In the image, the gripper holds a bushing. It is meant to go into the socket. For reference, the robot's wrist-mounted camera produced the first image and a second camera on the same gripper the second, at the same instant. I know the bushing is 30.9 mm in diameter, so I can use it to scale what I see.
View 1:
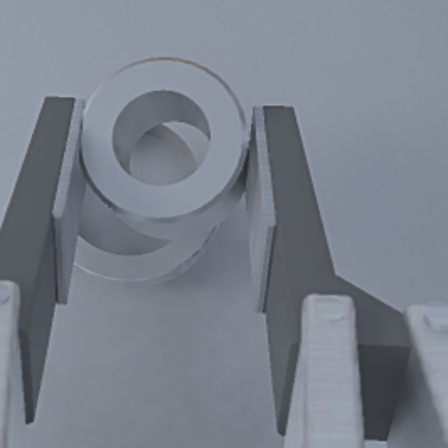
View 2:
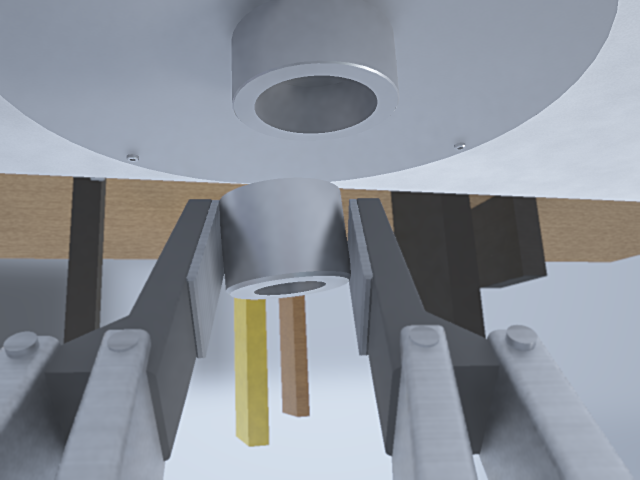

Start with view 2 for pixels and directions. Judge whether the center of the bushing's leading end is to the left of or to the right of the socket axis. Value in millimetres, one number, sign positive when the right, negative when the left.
-10.4
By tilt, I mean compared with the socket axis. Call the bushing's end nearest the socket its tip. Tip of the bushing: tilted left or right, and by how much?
Left by 4°
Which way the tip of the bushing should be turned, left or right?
It should be turned to the right.
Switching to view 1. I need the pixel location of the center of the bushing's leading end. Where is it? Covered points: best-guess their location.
[173, 163]
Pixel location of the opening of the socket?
[129, 185]
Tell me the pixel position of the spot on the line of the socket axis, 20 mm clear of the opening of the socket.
[123, 167]
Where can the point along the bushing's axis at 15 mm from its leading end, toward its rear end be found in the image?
[165, 147]
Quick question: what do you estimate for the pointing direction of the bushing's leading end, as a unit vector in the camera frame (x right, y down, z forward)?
[0.12, 0.22, 0.97]
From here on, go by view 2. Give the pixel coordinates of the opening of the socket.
[316, 107]
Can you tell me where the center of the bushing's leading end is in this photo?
[279, 199]
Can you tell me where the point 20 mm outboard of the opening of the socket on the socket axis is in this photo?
[319, 179]
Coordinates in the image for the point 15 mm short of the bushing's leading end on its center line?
[286, 257]
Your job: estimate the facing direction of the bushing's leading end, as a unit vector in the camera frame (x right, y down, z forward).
[-0.13, -0.96, 0.23]
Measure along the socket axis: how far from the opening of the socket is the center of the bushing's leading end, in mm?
25.2 mm
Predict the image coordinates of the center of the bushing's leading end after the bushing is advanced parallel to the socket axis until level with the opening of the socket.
[276, 108]
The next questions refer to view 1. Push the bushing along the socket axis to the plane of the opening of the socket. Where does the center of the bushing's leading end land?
[174, 187]
